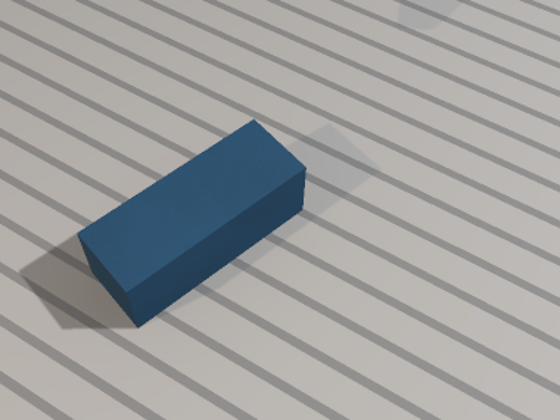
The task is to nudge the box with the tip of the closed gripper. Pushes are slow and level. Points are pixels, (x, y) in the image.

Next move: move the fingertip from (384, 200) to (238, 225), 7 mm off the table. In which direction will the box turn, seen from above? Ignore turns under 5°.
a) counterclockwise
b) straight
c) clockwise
a
